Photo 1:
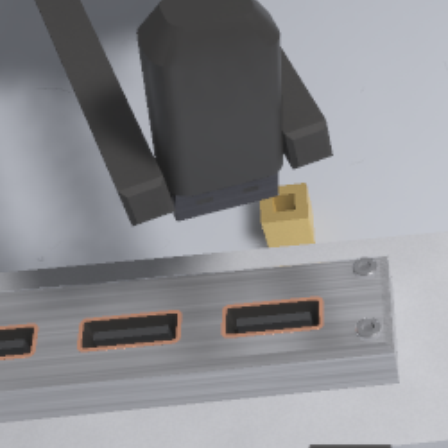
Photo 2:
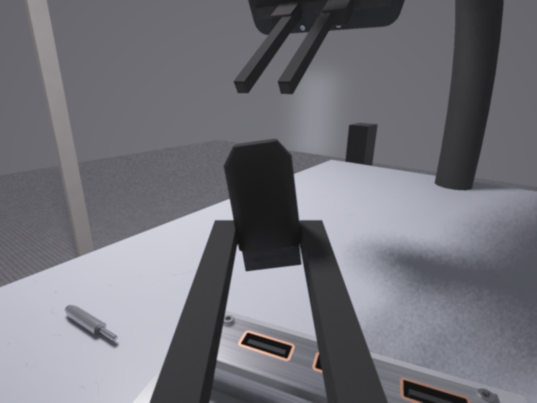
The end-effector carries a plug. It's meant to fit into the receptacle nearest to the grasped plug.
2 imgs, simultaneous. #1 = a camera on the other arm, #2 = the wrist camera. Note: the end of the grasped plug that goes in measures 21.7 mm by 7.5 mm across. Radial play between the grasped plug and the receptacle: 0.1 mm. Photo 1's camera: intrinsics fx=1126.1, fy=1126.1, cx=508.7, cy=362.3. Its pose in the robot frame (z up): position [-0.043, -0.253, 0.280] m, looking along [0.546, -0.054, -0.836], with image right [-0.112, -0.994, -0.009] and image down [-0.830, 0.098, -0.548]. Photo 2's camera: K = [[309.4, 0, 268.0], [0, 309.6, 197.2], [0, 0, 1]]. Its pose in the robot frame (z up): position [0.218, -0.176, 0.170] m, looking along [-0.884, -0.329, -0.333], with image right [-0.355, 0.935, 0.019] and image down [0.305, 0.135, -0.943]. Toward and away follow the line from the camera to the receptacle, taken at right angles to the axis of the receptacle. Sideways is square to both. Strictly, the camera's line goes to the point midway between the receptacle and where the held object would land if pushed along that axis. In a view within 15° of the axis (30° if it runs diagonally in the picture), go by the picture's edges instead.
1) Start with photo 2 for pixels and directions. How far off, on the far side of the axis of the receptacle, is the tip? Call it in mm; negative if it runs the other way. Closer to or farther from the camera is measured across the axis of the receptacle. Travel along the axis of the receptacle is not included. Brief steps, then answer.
Photo 2: tip at [273, 263], receptacle at [266, 345]
Photo 1: tip at [223, 196], receptacle at [272, 317]
Let g be the gap along the axis, d the offset away from photo 2's camera, and s the offset to the right in photo 2
s ≈ 2.1 mm
In photo 2 it looks 28.6 mm out along the axis: 0.71 g + 0.71 d - 0.01 s = 28.6
In photo 1 it looks 26.5 mm out along the axis: 0.61 g - 0.79 d - 0.08 s = 26.5
Solving: g = 41.8 mm, d = -1.5 mm
Answer: -1.5

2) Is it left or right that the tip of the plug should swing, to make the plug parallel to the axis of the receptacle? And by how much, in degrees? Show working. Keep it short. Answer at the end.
Tip at [273, 263]
30 mm back along its center line: [262, 190]
If it were straight, that would be at [275, 190]
The difference has a component of 13.0 px left
At about 2.78 px/mm, that's 13.0 / 2.78 = 4.7 mm
Its rear end leans asin(4.7 / 30) = 9° that way, so its tip points right
Answer: Left, 9 degrees

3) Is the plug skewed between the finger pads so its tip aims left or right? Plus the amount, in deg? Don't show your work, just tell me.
Right, 8 degrees

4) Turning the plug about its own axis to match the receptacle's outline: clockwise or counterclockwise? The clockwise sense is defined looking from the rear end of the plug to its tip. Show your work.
Across its tip, its midline runs from [245, 267] to [300, 260]
Matched to the receptacle, that would run from [248, 262] to [300, 265]
So it's rolled about 21° counterclockwise
Answer: Clockwise
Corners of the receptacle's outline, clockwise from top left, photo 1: [226, 308], [319, 299], [319, 325], [225, 335]
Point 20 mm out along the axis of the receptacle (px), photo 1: [256, 264]
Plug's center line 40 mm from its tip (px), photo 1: [209, 39]
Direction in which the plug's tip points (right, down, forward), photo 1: [-0.15, 0.57, 0.81]
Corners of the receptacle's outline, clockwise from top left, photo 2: [247, 332], [292, 345], [287, 359], [239, 344]
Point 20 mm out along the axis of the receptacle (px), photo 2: [267, 307]
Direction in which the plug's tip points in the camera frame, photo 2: [0.14, 0.95, 0.29]
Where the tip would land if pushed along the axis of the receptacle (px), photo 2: [271, 347]
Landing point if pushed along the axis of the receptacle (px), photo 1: [262, 315]
